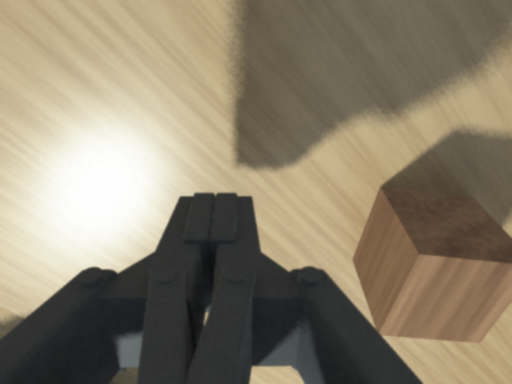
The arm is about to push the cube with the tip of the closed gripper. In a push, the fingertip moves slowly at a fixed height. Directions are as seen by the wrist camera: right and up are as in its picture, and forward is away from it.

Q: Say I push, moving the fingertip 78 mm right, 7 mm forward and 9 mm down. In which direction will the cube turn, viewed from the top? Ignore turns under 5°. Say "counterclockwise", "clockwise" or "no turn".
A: clockwise

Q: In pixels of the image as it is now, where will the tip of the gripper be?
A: (462, 253)

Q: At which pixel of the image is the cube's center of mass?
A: (428, 262)

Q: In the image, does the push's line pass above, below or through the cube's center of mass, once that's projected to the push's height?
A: Above it

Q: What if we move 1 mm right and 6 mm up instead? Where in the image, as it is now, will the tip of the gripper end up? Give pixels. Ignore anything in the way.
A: (222, 208)

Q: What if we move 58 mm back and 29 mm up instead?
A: (175, 69)
